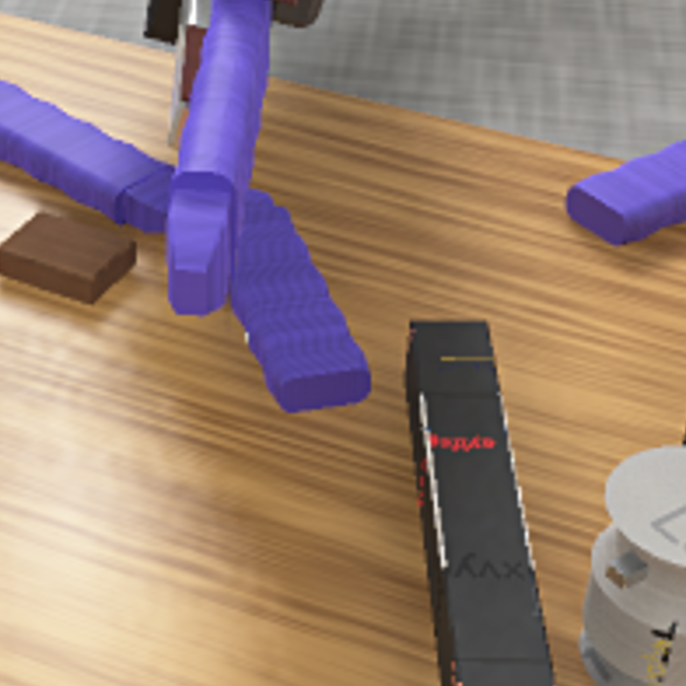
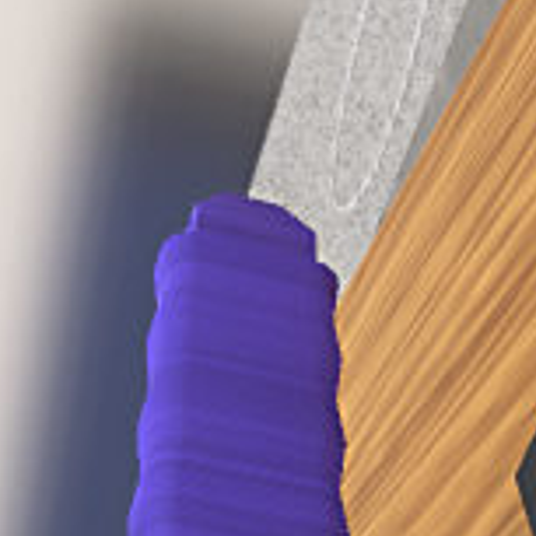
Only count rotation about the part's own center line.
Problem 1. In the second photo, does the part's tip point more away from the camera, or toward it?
away
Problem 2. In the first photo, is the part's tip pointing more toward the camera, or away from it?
toward
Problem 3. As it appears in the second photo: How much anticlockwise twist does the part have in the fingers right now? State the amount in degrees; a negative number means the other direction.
-15
